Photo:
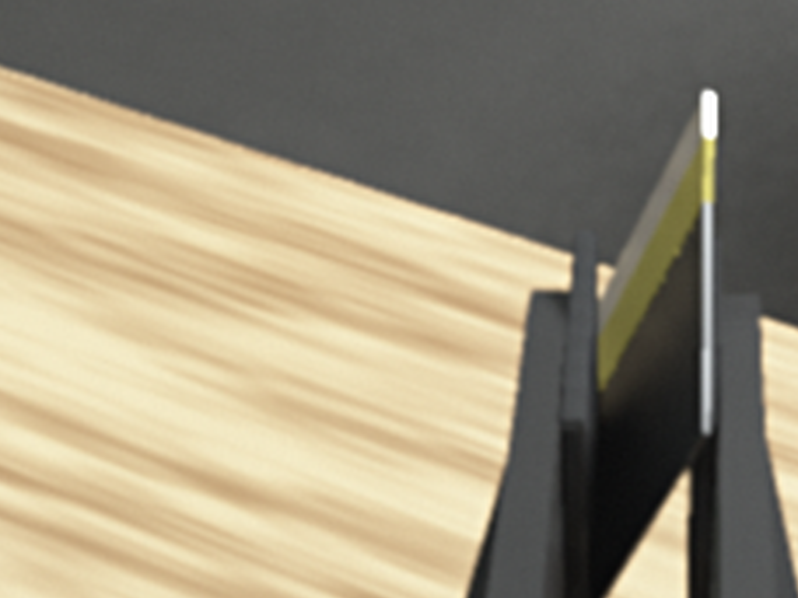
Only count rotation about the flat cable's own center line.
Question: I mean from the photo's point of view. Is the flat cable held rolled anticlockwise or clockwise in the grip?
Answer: clockwise
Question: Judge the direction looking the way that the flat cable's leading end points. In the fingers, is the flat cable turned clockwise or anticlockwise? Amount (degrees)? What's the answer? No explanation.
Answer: clockwise, 18°
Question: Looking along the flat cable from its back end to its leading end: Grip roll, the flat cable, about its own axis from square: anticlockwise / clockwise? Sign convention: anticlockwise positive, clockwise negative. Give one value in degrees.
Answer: -18
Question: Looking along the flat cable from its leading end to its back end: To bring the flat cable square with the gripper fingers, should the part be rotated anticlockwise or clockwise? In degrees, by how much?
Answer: clockwise, 18°
